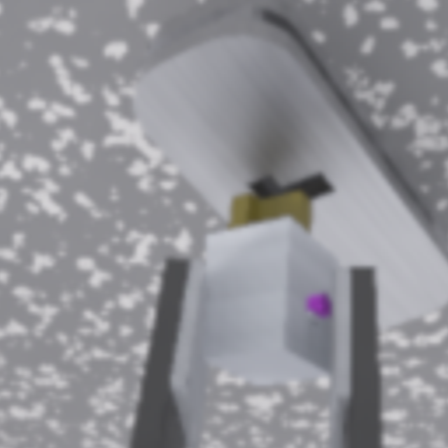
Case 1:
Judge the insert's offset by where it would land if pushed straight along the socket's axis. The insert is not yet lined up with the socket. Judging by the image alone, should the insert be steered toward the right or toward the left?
Toward the right
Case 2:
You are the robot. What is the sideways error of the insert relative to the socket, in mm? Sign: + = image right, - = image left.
-3.4 mm
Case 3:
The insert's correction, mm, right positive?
3.4 mm
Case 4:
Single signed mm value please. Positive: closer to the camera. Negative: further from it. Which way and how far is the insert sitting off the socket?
1.6
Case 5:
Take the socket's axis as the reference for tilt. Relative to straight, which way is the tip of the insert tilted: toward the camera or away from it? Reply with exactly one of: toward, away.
toward
